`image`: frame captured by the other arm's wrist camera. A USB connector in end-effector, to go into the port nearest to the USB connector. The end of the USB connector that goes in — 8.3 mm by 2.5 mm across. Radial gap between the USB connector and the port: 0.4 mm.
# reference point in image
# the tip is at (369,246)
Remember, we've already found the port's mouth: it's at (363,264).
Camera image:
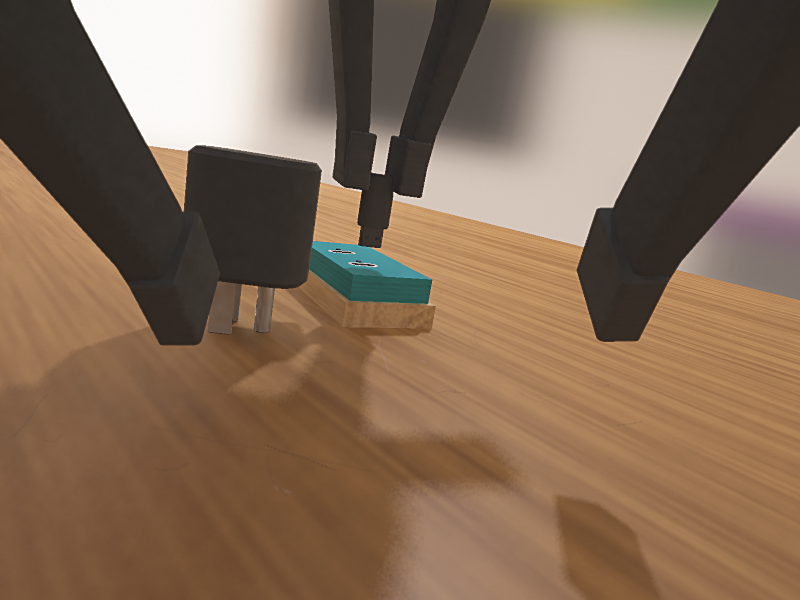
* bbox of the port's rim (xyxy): [351, 263, 375, 266]
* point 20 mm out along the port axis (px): (371,208)
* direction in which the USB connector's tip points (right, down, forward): [-0.16, 0.96, 0.23]

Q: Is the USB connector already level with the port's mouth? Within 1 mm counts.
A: no
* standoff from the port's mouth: 7.2 mm
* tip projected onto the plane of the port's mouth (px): (366,266)
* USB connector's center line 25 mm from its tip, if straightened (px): (380,174)

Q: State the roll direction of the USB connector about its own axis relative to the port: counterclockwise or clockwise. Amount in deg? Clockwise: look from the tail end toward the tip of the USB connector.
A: clockwise, 8°

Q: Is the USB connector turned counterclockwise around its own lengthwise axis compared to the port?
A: no

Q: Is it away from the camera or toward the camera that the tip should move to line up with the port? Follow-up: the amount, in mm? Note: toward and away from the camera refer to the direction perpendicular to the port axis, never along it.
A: away, 2.9 mm

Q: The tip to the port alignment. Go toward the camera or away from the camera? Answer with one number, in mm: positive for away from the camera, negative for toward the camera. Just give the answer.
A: 2.9

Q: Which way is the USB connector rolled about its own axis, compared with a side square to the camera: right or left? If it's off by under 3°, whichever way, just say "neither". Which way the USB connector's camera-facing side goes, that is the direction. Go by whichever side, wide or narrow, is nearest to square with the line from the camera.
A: right
